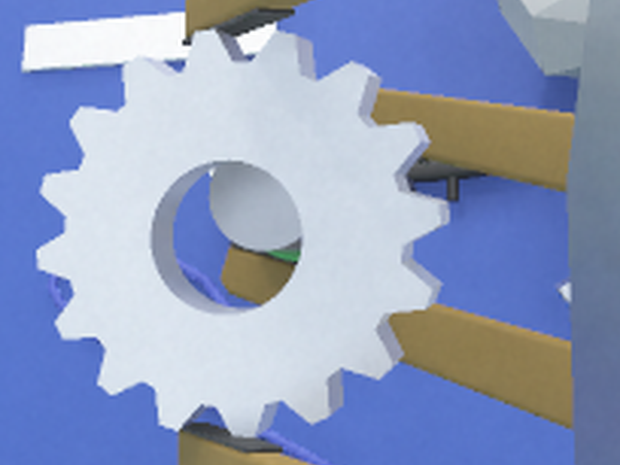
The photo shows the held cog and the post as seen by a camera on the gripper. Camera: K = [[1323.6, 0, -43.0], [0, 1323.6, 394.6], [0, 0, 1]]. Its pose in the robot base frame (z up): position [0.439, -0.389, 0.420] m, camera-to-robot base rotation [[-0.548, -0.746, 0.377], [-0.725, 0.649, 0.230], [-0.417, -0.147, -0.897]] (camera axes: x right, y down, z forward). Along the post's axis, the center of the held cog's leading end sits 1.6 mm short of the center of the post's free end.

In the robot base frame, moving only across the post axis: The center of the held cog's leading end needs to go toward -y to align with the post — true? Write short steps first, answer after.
Move toward the bottom of the picture ≈ -5.2 mm, along [-0.62, 0.75, -0.24]
Move further from the camera ≈ -1.4 mm, along [0.77, 0.63, -0.02]
y: -5.2 × 0.75 + -1.4 × 0.63 = -4.8 mm
Answer: Yes
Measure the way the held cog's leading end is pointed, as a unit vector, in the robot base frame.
[0.20, -0.22, -0.96]
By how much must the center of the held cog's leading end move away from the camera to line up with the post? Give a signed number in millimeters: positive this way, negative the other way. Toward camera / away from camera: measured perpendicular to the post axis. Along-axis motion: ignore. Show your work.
Leading end at [243, 235], post at [264, 192]
Gap along the axis ≈ 1.6 mm
Pushed straight on, it lands at [247, 235]
Its miss has a component of 11.3 px further from the camera
Scale that way ≈ 8.28 px/mm
Offset = 11.3 / 8.28 = 1.4 mm
Answer: -1.4
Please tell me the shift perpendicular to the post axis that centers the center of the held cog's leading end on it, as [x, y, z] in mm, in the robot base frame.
[2.1, -4.7, 1.3]
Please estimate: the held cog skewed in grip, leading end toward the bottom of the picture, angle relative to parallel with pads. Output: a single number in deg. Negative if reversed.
-3
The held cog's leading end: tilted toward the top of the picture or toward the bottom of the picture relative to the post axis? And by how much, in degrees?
3° up
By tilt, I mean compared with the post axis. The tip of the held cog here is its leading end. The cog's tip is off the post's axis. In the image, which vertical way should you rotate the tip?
Down
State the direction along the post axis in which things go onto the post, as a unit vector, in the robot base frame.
[0.14, -0.20, -0.97]
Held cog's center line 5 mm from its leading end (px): [232, 237]
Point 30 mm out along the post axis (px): [183, 179]
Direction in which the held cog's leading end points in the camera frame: [0.44, -0.15, 0.88]
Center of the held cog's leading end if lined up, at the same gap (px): [261, 192]
